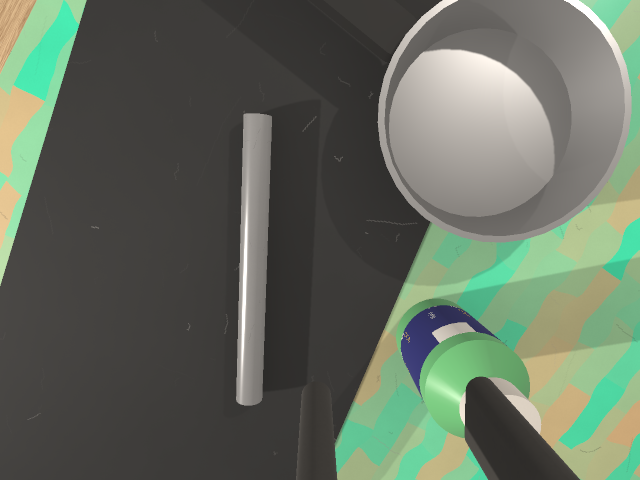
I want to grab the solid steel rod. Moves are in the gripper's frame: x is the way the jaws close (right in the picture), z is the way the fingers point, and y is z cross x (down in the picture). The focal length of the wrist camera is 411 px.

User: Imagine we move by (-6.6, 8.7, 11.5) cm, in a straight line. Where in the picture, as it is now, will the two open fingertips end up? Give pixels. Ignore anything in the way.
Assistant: (213, 449) and (277, 447)

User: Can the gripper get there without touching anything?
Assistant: Yes.

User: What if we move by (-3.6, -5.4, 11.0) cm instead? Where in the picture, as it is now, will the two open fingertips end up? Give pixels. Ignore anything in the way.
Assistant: (252, 205) and (323, 203)

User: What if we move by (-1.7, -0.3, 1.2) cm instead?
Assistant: (273, 388) and (394, 385)
